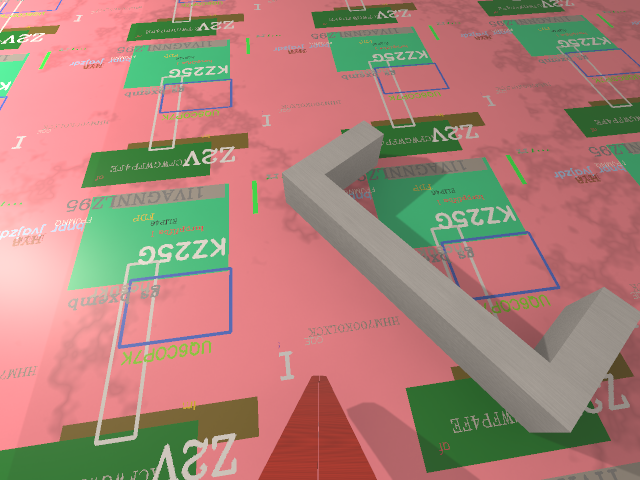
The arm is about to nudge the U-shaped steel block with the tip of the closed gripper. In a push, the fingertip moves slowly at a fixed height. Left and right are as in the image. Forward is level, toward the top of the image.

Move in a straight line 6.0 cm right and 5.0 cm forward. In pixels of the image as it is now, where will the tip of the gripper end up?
(439, 273)

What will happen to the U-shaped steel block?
It slides, and turns counterclockwise by about 15° (seen from above).

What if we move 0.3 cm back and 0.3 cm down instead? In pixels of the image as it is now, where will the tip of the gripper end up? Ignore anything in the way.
(318, 391)

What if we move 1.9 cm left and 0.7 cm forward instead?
(274, 364)
